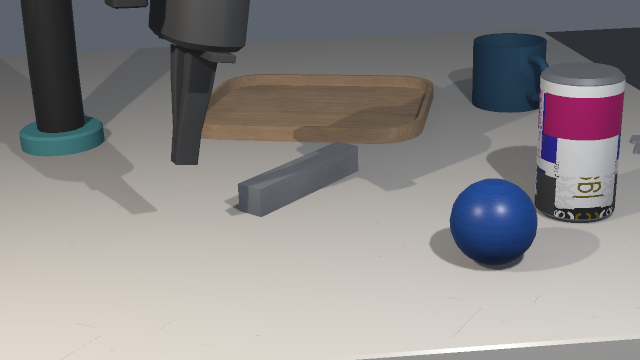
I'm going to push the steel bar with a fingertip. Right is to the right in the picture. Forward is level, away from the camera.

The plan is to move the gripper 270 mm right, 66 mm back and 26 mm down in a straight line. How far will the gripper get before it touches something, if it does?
About 209 mm
